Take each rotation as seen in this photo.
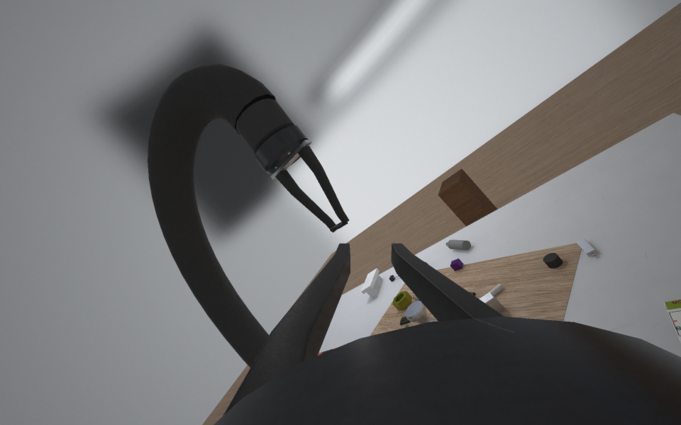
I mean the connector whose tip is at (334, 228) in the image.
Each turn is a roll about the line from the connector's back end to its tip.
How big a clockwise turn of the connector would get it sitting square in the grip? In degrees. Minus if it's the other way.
-14
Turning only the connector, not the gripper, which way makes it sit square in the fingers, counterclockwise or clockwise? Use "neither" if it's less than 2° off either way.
Counterclockwise
